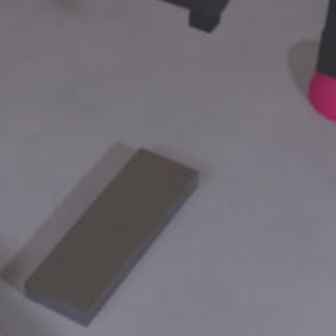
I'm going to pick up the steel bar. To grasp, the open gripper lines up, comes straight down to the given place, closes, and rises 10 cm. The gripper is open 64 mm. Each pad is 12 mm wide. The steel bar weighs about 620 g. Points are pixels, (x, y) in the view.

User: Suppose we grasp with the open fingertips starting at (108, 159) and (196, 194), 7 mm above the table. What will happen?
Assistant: It swings in the fingers, since they grip too far from its center of mass.
